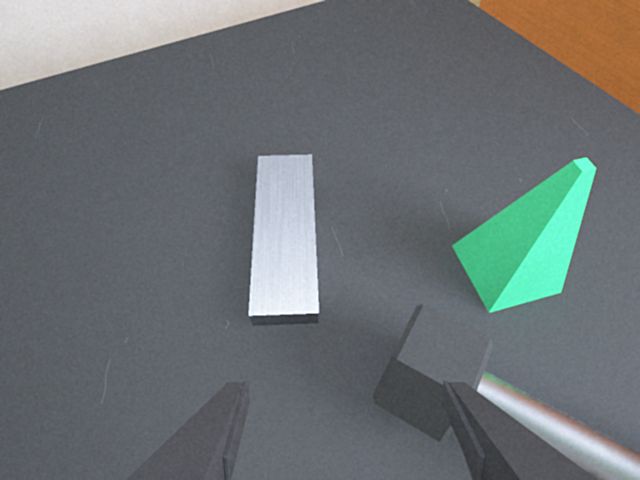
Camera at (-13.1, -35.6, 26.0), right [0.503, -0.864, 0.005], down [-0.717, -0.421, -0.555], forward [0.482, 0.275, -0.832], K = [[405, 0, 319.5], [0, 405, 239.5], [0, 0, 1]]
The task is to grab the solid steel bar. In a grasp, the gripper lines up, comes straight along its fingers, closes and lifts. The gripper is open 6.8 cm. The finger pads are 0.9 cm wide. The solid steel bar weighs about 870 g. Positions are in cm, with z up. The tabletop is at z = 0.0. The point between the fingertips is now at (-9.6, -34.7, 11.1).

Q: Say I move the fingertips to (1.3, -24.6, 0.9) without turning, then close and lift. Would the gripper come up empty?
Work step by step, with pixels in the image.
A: Open fingertips: (243, 226) and (333, 226)
Their height above the table: 0.9 cm
Way in: clear.
The fingers overlap it by 1.9 cm from their tips.
Width at the pads: 4.4 cm
Once gripped, the pads press on it head-on.
Weight: about 870 g
Center of mass: (285, 231)
The pads can hold that.
Answer: No

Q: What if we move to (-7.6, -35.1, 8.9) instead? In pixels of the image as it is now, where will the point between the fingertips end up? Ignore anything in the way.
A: (373, 366)

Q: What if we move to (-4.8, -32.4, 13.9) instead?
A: (355, 223)

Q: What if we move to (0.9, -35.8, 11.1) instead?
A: (472, 203)

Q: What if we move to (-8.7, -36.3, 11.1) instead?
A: (397, 394)

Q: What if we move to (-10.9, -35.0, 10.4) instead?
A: (333, 435)

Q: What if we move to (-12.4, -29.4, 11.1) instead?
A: (175, 385)

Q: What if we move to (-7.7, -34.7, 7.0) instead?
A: (360, 375)
